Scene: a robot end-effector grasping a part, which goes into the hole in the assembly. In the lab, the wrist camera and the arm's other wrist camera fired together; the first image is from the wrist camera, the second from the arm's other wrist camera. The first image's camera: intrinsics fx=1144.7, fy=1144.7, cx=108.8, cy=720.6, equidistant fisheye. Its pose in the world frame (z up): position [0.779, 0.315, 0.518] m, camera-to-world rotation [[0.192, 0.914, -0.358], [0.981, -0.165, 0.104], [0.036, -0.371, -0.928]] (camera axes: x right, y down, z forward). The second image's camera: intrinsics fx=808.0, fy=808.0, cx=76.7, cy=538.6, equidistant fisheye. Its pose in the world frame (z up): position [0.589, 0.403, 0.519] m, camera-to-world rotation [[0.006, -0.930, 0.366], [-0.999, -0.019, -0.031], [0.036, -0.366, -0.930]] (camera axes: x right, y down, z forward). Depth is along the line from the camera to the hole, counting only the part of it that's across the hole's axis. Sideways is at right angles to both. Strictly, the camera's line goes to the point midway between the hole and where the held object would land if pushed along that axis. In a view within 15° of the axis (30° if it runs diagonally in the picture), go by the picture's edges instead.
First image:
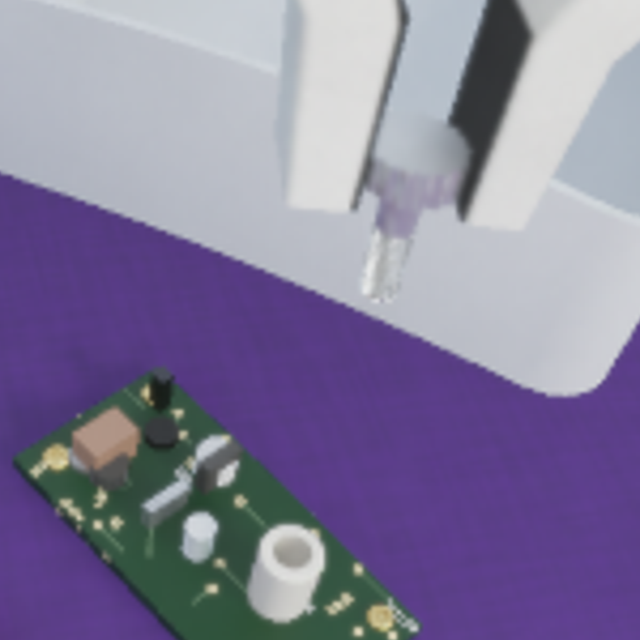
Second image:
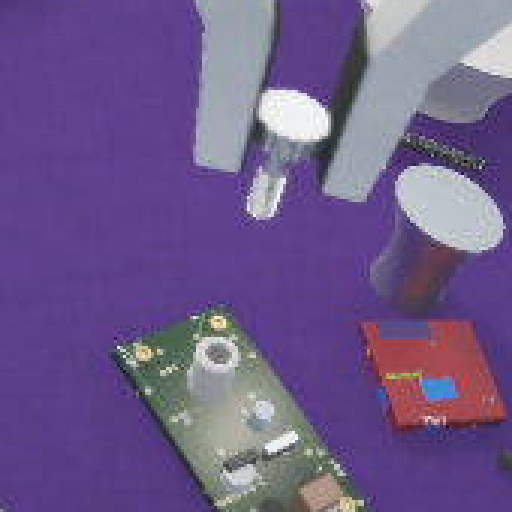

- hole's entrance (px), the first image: (292, 552)
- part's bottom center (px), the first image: (377, 289)
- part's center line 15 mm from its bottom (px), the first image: (402, 197)
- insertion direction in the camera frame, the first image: [-0.04, 0.37, 0.93]
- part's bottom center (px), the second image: (259, 209)
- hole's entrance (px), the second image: (218, 353)
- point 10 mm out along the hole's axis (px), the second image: (226, 328)
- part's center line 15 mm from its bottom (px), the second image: (280, 149)
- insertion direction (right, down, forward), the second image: [-0.04, 0.37, 0.93]
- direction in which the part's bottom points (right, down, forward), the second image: [-0.06, 0.33, 0.94]
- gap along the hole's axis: 54 mm
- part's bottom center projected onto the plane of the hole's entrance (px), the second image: (208, 373)
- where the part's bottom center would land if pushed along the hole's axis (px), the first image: (300, 519)
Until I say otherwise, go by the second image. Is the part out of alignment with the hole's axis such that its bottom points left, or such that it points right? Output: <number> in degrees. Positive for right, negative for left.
-2
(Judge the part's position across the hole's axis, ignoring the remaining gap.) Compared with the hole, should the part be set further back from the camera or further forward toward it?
Further back
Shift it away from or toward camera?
Away
